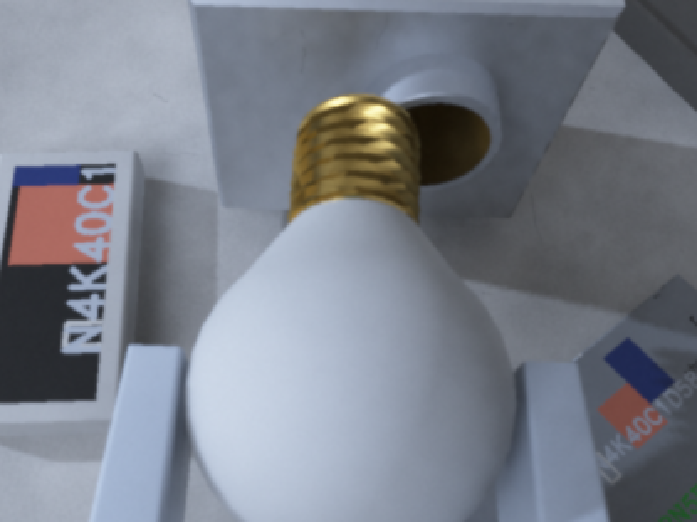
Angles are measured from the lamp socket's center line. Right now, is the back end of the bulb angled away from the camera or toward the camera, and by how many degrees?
Toward the camera, 2 degrees
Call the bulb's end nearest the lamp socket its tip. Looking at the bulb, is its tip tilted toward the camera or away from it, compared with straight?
away
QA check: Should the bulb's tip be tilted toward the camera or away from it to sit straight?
The tip should be tilted 2° toward the camera.
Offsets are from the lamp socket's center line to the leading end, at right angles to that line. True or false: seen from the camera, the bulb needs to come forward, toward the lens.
False
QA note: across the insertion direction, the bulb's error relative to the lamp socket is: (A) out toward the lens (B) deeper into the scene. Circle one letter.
A
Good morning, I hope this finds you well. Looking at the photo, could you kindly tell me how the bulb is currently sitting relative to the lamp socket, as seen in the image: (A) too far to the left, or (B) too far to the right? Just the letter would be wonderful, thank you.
A
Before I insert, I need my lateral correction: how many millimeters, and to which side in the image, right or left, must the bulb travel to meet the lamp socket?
15.3 mm, right
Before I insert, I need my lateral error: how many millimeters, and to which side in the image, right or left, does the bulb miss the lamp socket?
15.3 mm, left
